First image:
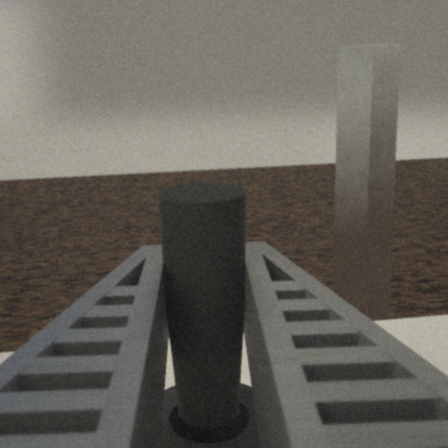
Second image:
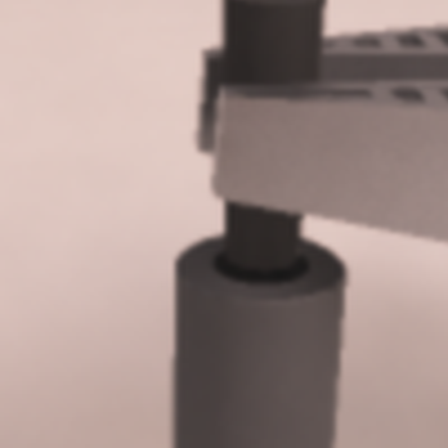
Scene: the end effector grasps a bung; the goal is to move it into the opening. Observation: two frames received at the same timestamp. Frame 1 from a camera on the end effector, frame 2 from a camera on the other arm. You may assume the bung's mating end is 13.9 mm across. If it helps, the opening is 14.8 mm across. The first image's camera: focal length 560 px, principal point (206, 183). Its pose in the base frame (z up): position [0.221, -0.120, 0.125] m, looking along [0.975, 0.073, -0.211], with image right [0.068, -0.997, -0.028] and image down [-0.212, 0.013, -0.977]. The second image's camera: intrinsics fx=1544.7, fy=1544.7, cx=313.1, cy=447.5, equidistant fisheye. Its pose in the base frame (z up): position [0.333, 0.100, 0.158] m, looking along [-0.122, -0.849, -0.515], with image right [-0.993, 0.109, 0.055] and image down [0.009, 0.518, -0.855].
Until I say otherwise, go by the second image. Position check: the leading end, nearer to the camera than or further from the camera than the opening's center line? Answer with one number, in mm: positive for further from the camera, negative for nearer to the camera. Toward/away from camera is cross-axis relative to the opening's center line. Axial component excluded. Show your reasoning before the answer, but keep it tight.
The second image: leading end at (261, 254), opening at (261, 264)
The first image: leading end at (208, 409), opening at (209, 416)
Let g be the gap along the axis, d the offset away from the second image's camera, and s the offset to the right in the second image
s ≈ 0.1 mm
In the second image it looks 1.4 mm out along the axis: 0.91 g + 0.41 d = 1.4
In the first image it looks -0.1 mm across the axis (right is positive): 0.98 d - 0.18 s = -0.1
Solving: g = 1.6 mm, d = -0.1 mm
Answer: -0.1
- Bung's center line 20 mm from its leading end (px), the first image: (205, 308)
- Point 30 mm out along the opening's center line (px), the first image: (204, 262)
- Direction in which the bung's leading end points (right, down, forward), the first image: [0.03, 0.98, 0.21]
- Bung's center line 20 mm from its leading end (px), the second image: (267, 130)
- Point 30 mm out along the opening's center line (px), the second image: (269, 75)
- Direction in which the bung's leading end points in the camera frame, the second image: [-0.06, 0.86, 0.51]
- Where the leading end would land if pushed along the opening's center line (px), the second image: (261, 264)
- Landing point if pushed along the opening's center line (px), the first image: (208, 417)
